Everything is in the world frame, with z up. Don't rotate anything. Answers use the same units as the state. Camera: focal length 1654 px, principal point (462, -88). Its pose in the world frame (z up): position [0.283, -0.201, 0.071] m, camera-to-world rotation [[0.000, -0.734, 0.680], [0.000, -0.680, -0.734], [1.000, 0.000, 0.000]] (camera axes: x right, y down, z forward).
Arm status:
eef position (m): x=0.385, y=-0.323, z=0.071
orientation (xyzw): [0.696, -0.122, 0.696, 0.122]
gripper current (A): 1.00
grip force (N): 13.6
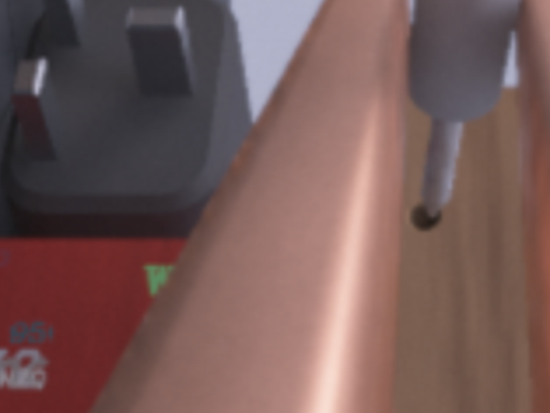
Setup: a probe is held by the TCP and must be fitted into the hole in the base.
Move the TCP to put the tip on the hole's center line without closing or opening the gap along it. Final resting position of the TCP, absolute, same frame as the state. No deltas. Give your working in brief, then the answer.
Now at x=0.385, y=-0.323, z=0.071
Move by x=0.006, y=0.000, z=-0.001
x: 0.385 + 0.006 = 0.391
y: -0.323 + 0.000 = -0.323
z: 0.071 - 0.001 = 0.070
Final answer: x=0.391, y=-0.323, z=0.070

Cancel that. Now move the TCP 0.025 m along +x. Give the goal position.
x=0.410, y=-0.323, z=0.071
